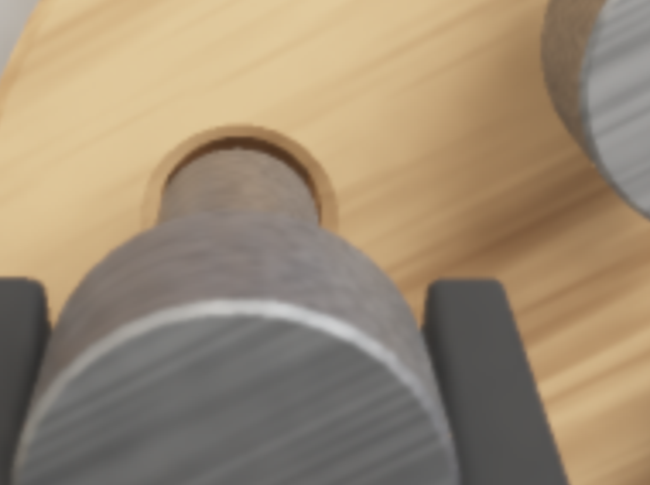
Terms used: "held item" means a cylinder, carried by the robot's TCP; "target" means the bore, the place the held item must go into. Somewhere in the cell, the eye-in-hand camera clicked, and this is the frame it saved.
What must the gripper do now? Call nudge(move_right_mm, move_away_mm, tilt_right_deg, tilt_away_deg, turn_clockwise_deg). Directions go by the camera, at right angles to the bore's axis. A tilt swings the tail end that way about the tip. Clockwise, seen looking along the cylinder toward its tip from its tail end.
nudge(0.2, 3.5, 0, 0, 0)
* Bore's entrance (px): (239, 220)
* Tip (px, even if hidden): (237, 221)
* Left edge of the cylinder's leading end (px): (173, 221)
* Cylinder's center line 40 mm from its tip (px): (237, 460)
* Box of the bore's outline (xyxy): [157, 141, 321, 296]
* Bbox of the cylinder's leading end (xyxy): [173, 160, 300, 280]
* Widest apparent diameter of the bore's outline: 165 px
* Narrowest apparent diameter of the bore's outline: 154 px
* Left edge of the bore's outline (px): (156, 220)
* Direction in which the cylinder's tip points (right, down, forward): [-0.04, -0.39, 0.92]
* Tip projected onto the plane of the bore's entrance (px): (237, 182)
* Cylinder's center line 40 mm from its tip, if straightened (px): (237, 460)
